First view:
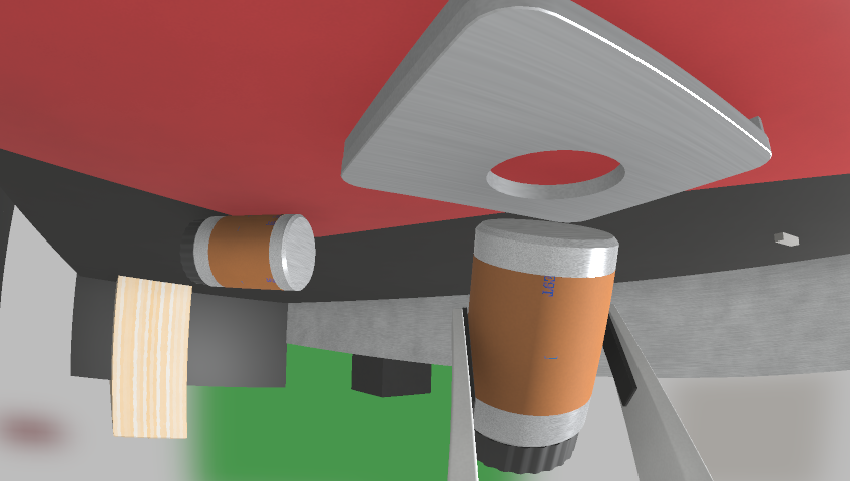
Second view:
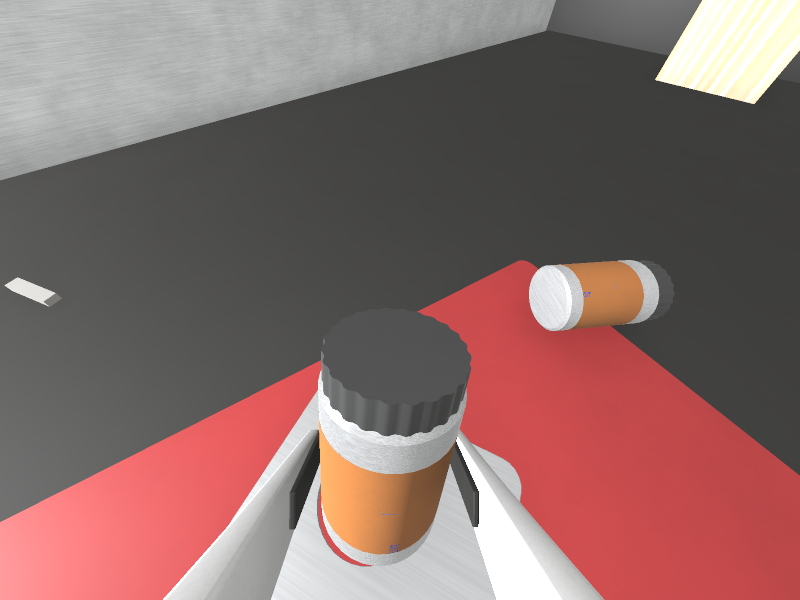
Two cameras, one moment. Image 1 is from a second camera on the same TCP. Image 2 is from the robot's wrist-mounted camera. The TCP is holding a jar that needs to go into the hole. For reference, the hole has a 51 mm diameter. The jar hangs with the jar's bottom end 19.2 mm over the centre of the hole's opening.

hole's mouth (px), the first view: [556, 178]
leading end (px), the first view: [548, 228]
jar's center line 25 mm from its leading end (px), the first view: [540, 298]
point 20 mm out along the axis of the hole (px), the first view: [558, 232]
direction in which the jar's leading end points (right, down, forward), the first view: [0.06, -0.98, -0.17]
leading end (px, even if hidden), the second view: [379, 498]
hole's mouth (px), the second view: [369, 497]
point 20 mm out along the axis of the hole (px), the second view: [369, 491]
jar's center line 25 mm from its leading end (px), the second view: [383, 463]
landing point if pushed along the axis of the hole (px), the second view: [378, 503]
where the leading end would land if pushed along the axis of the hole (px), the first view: [545, 175]
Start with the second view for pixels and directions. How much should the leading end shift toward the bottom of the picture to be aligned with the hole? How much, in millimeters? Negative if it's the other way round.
-2.4
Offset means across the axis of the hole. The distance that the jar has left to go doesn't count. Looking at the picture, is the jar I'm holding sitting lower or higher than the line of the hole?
lower
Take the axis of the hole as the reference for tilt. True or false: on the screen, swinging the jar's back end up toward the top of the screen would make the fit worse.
True
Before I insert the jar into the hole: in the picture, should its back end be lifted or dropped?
Dropped
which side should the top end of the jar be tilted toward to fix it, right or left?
left
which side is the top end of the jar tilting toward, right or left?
right
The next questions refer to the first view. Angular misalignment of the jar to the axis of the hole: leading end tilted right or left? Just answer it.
right
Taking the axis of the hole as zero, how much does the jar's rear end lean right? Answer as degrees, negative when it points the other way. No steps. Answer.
-8
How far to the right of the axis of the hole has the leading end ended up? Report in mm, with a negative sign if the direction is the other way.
-3.7
